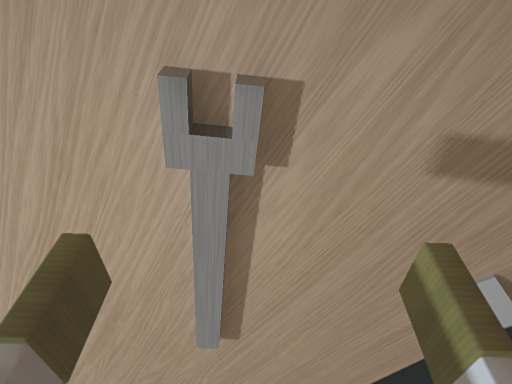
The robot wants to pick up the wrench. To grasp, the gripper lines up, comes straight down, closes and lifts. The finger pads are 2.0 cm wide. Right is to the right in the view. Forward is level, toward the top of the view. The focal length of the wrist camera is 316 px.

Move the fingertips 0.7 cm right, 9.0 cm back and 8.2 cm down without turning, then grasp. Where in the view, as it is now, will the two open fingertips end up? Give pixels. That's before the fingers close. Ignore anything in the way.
[202, 248] and [335, 251]

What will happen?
A finger hits the wrench on the way in.
